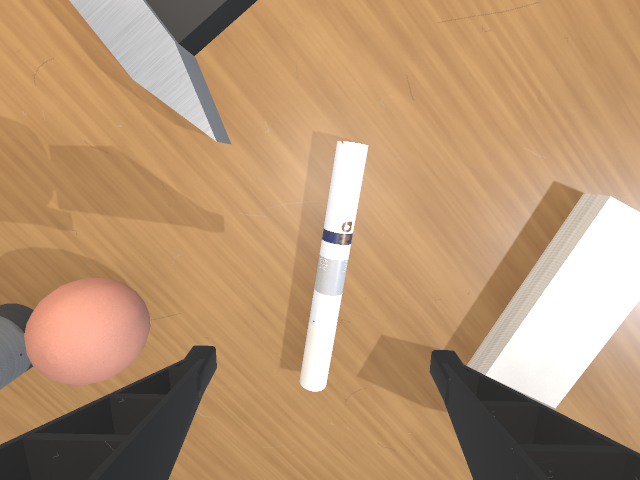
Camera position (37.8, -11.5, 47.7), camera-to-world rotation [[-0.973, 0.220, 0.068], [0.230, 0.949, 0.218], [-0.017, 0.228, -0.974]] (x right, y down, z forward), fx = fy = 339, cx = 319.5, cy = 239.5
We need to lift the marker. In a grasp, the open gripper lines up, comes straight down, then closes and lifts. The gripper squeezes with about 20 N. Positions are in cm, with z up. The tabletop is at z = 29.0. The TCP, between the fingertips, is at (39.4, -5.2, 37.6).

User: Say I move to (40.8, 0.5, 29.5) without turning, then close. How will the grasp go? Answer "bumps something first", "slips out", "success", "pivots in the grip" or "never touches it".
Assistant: success

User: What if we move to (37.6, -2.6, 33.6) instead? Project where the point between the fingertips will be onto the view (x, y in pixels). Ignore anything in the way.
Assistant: (375, 352)

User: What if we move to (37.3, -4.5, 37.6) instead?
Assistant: (390, 366)

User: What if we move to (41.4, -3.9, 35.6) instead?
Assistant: (282, 369)

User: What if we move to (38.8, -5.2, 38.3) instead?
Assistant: (341, 368)

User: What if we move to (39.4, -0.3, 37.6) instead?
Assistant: (353, 476)

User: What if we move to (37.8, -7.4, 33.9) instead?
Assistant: (349, 257)

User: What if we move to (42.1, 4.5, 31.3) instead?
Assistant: (316, 451)

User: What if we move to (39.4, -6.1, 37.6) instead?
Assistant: (316, 335)
